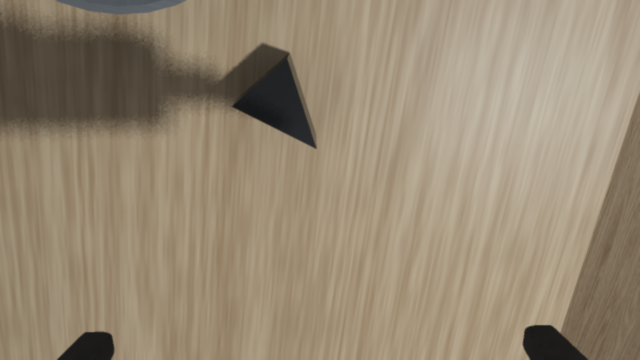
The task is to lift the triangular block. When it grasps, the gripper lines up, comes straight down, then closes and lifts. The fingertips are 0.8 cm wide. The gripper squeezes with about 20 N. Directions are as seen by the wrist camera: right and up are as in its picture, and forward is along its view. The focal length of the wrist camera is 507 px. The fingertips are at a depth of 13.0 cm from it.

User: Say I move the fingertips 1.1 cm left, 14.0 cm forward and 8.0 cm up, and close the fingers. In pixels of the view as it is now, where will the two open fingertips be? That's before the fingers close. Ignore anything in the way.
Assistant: (200, 108) and (397, 105)

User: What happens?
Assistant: It's held firmly, and lifts cleanly.
